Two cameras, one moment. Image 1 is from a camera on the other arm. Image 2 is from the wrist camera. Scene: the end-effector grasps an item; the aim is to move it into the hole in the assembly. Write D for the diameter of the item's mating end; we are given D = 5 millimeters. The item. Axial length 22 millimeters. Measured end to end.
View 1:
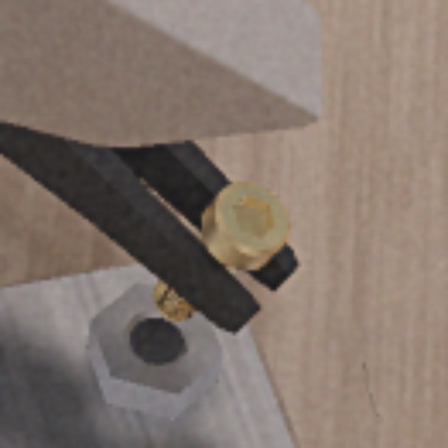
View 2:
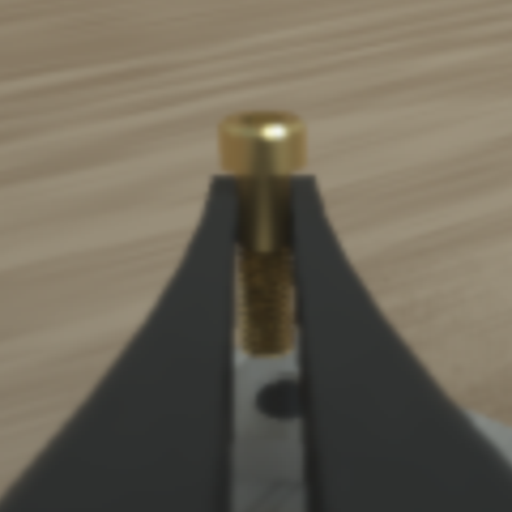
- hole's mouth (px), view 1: (157, 337)
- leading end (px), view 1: (173, 299)
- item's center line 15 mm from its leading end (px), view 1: (228, 244)
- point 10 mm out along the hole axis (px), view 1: (168, 285)
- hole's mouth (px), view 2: (285, 395)
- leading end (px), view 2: (267, 349)
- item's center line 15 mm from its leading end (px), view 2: (263, 193)
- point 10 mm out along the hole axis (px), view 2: (285, 312)
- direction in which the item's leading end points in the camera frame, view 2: [0.00, 0.99, 0.17]
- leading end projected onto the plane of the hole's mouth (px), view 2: (268, 394)
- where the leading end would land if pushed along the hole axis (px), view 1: (168, 328)
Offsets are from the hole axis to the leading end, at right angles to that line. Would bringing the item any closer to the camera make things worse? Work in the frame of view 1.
No
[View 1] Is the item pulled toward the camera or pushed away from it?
pushed
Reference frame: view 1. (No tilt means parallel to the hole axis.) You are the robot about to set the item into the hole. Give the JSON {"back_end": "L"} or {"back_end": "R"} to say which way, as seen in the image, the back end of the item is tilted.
{"back_end": "R"}
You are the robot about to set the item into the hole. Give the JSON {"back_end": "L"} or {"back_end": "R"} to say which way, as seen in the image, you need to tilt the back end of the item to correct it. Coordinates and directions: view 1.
{"back_end": "L"}
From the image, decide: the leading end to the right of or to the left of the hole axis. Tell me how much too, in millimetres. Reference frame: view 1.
1 mm right
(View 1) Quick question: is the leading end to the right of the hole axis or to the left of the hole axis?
right
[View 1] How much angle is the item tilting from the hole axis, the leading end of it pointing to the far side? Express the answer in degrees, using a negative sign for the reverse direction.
7
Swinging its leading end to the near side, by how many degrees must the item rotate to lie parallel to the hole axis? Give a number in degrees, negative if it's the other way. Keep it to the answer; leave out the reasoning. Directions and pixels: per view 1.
7
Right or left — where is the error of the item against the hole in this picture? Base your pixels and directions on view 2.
Left
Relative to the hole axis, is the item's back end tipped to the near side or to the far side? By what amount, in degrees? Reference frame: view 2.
17° to the far side
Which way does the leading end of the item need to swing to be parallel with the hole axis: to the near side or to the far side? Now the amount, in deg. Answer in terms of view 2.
17° to the far side
